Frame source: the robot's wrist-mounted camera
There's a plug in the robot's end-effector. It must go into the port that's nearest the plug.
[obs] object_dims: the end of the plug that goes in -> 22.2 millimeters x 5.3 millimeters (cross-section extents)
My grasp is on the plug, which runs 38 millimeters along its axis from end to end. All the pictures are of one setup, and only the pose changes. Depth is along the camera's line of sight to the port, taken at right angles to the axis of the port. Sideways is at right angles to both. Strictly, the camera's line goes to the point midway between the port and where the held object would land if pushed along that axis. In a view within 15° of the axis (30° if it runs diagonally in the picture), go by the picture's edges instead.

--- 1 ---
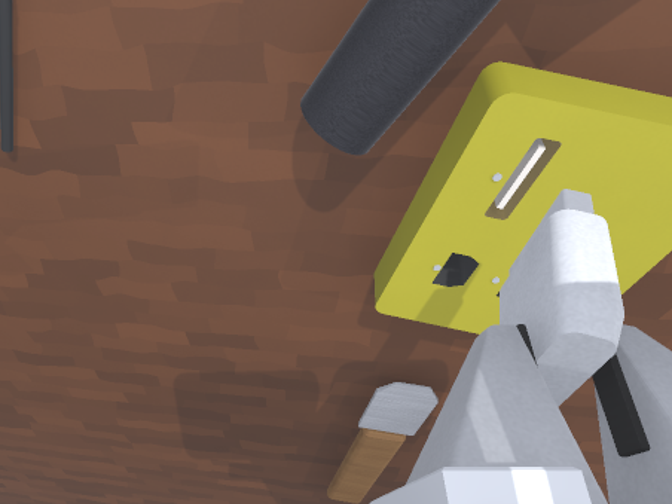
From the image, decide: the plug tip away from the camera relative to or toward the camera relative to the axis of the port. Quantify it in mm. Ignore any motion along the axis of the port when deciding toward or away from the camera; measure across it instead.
Toward, 3.9 mm
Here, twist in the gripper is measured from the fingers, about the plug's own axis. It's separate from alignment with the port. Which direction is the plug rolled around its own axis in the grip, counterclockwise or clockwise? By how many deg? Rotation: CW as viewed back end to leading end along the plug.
Clockwise, 2 degrees
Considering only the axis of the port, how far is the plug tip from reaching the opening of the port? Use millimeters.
24.9 mm

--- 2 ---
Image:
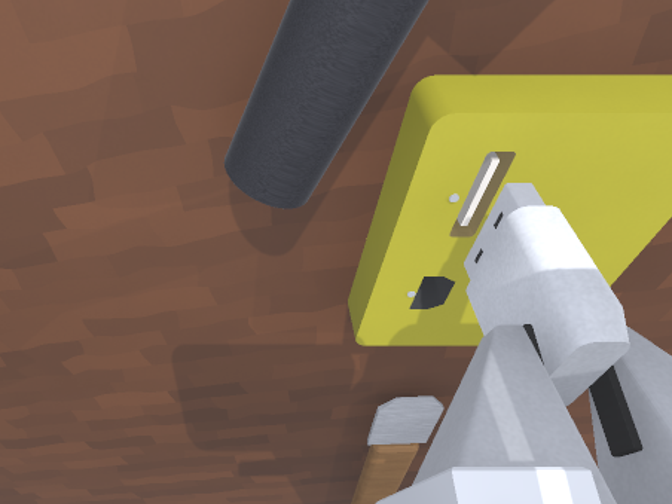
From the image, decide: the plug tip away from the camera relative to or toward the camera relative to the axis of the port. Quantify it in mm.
0.0 mm
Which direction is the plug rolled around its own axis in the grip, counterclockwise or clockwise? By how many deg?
0 degrees
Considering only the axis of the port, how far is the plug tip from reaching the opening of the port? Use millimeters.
9.7 mm

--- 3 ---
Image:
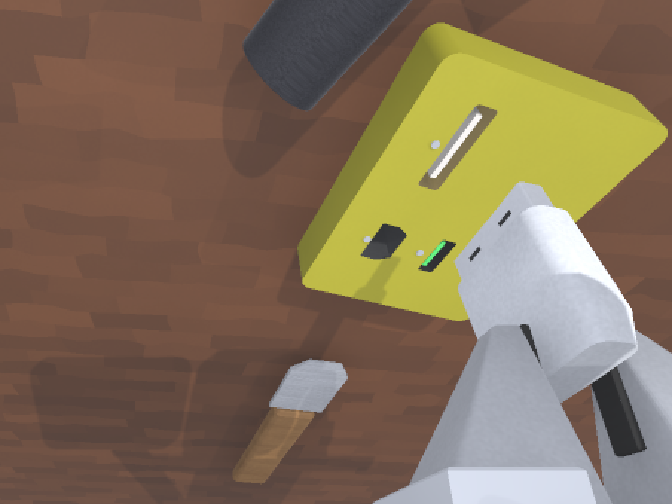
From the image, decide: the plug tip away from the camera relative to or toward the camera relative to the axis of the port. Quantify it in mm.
Away, 0.4 mm
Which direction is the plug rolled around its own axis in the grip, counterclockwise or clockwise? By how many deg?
Clockwise, 12 degrees
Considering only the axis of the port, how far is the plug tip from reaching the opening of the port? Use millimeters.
27.6 mm

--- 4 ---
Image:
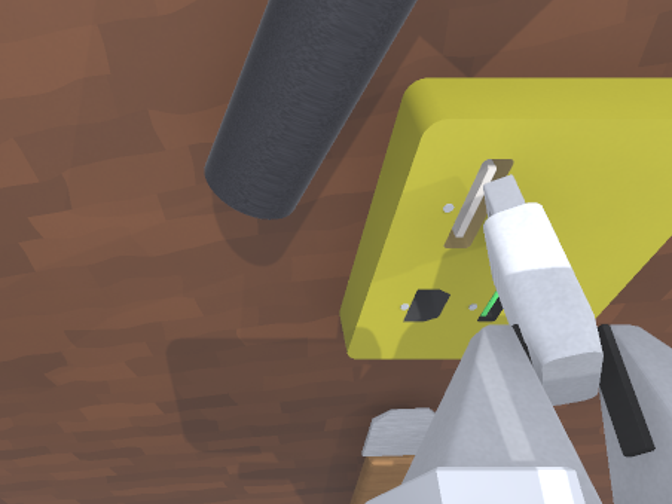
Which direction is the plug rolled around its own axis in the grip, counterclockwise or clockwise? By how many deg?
Counterclockwise, 30 degrees
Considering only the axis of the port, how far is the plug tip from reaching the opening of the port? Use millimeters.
2.7 mm

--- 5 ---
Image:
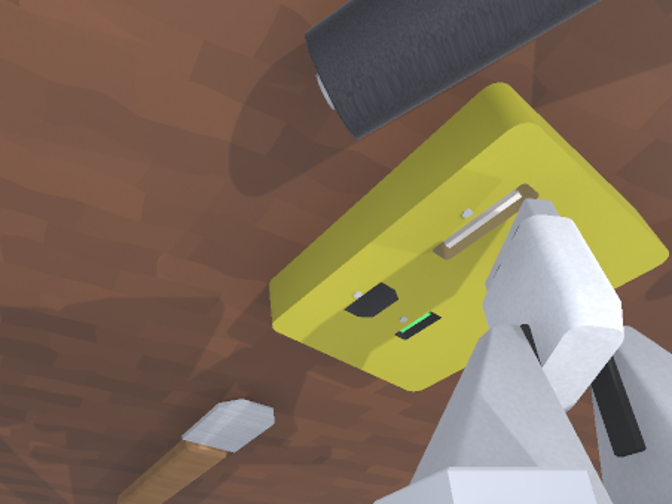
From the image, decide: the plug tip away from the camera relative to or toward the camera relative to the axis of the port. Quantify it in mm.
Away, 4.5 mm
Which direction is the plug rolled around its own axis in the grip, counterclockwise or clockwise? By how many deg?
Clockwise, 1 degree
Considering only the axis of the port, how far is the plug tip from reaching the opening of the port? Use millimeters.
5.5 mm

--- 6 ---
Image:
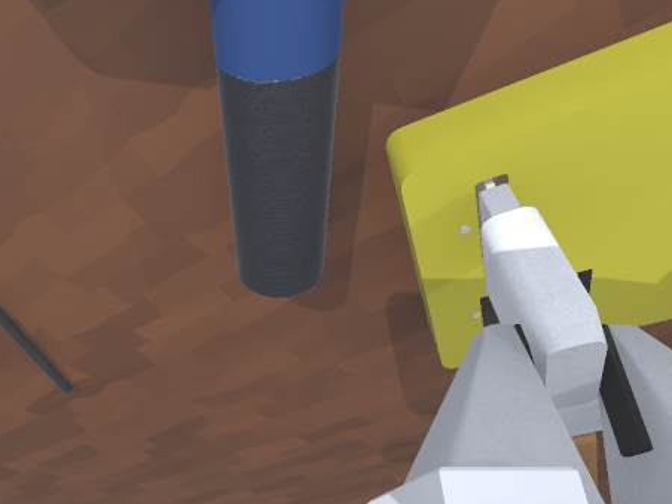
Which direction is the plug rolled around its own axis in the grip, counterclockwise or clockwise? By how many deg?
Counterclockwise, 26 degrees
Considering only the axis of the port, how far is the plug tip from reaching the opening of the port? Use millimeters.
1.9 mm

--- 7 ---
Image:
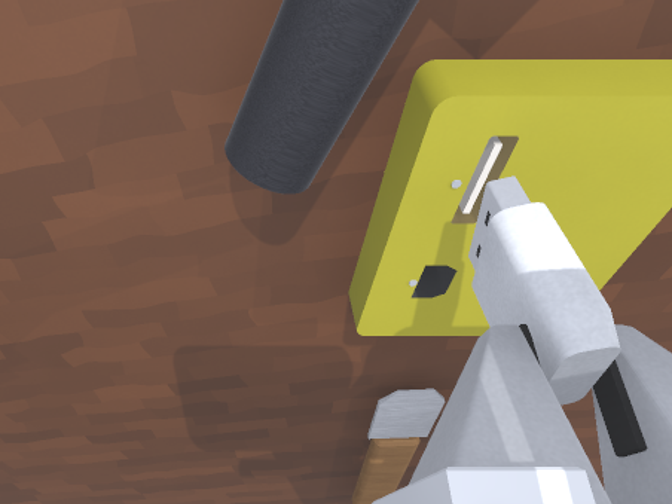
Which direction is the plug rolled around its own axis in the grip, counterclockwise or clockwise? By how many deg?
Counterclockwise, 14 degrees
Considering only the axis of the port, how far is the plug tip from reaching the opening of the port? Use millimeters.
11.5 mm
